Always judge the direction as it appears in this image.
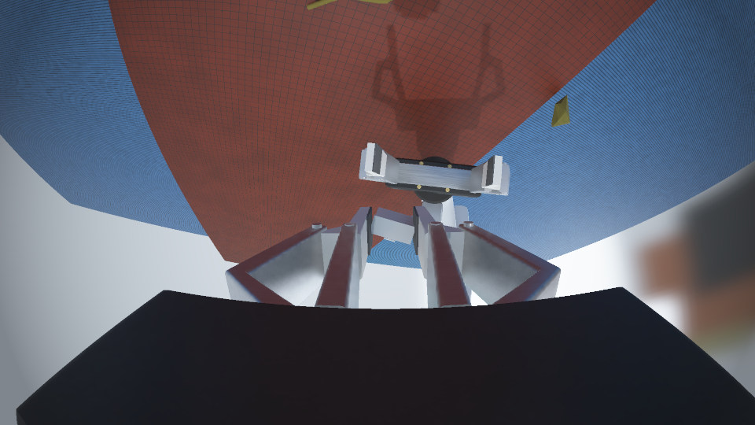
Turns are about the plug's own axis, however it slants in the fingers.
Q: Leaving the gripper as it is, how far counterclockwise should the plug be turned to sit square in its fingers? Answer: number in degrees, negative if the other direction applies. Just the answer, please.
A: 17
